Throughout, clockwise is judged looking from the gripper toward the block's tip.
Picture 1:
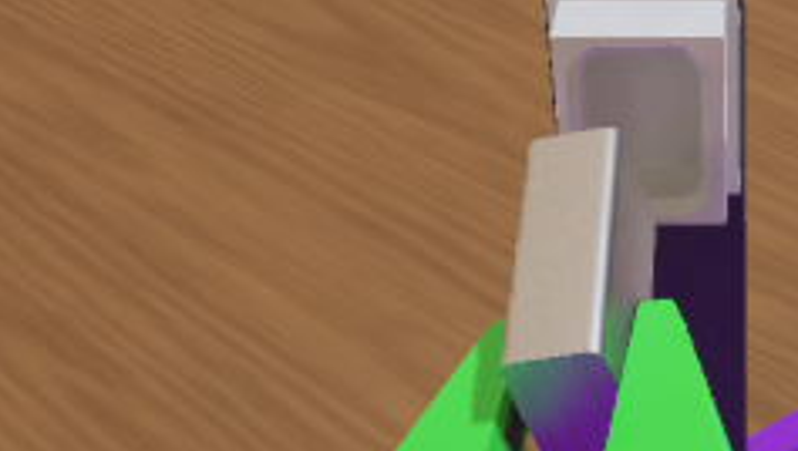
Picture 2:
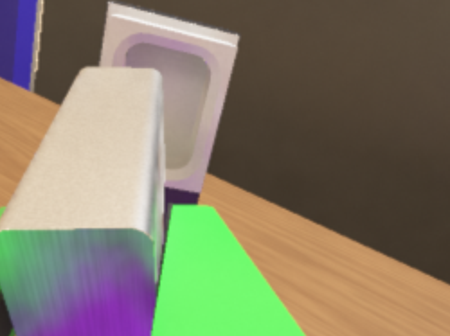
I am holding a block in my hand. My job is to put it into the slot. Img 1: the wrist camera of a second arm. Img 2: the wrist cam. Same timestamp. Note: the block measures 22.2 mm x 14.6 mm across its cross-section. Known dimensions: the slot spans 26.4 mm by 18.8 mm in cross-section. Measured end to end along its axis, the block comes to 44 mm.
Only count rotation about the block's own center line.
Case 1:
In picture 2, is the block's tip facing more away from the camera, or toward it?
Away
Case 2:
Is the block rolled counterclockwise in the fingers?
No
